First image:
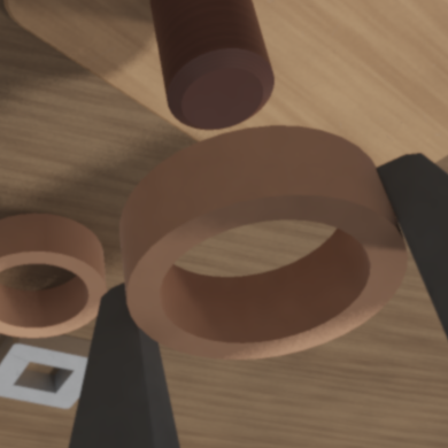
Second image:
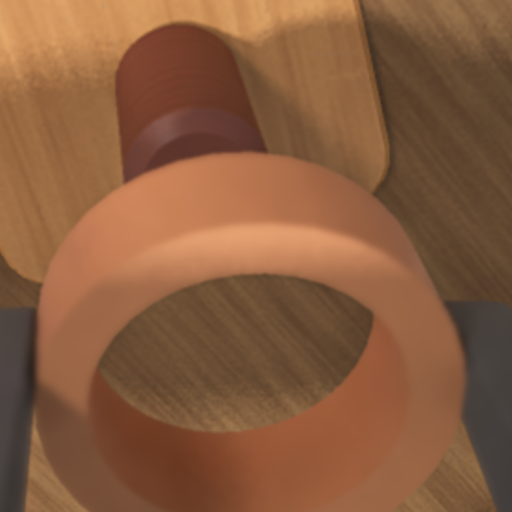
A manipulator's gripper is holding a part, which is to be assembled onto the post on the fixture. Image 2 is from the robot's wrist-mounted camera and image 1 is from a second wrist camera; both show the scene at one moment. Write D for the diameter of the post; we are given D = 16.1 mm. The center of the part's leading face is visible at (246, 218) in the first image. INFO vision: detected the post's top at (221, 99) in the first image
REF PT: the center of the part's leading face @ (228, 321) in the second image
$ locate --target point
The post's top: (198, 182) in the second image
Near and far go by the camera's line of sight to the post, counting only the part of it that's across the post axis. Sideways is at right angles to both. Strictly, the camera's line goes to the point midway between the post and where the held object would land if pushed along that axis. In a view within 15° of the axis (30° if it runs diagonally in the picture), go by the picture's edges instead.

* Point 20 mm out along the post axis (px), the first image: (243, 194)
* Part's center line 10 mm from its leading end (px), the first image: (259, 276)
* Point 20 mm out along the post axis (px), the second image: (220, 285)
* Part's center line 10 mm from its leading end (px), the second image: (244, 393)
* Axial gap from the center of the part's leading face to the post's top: 24.9 mm
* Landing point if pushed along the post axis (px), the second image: (199, 188)
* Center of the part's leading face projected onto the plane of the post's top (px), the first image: (218, 97)

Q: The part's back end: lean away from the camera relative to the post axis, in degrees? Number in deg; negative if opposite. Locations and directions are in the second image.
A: 0

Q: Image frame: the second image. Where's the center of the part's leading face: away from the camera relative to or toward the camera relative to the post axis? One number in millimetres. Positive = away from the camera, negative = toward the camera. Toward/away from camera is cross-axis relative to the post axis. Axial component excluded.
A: 0.7

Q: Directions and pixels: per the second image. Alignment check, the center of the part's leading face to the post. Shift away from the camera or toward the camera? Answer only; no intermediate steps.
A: Toward
